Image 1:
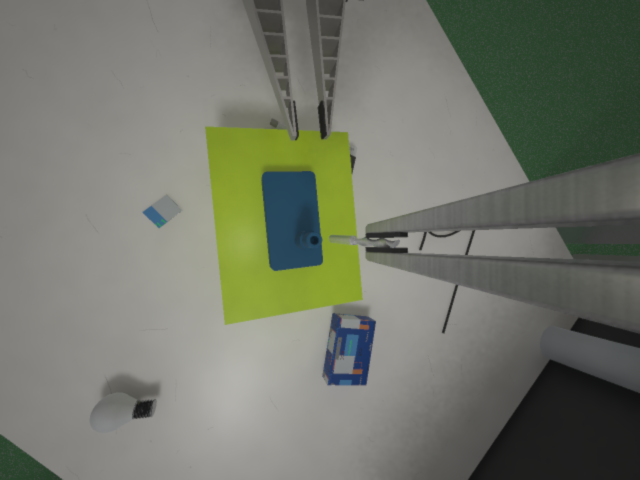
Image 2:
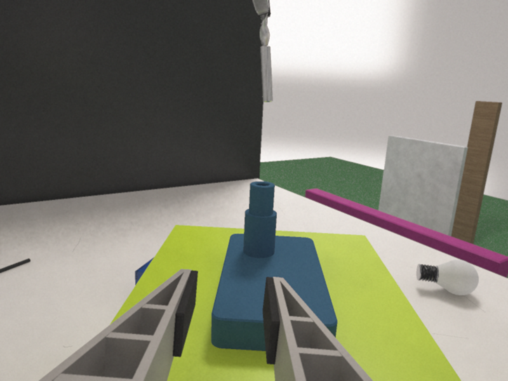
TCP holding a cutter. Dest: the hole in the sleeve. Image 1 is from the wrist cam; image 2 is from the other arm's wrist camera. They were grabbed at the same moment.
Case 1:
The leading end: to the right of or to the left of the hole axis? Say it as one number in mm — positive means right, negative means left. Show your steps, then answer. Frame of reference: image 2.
Leading end at (268, 102), hole at (262, 183)
Gap along the axis ≈ 41.0 mm
Pushed straight in, it lands at (263, 184)
Its miss has a component of 1.1 px right
Scale that way ≈ 1.96 px/mm
Offset = 1.1 / 1.96 = 0.6 mm
So: 0.6

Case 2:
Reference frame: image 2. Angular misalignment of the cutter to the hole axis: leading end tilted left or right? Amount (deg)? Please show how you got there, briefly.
Leading end at (268, 102)
30 mm back along its center line: (264, 36)
If it were straight, that would be at (271, 35)
The difference has a component of 6.7 px left
At about 2.15 px/mm, that's 6.7 / 2.15 = 3.1 mm
Its tail end leans asin(3.1 / 30) = 6° that way, so its leading end points right
So: Right, 6°

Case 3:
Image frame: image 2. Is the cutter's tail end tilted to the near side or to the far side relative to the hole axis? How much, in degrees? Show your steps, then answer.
If it were straight, the cutter would be seen about 88° from end-on
It's seen about 91° from end-on
Its tail end leans 91 - 88 = 3° to the far side, so its leading end points to the near side
So: Far side, 3°
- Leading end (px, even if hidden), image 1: (332, 238)
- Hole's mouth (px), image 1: (314, 240)
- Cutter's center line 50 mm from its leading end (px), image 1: (384, 242)
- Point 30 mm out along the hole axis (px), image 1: (327, 239)
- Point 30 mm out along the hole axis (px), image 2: (265, 124)
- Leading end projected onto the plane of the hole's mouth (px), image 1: (313, 239)

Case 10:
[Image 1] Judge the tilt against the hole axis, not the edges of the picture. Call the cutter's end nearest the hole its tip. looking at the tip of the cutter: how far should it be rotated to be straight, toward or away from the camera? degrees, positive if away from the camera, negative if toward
+6°
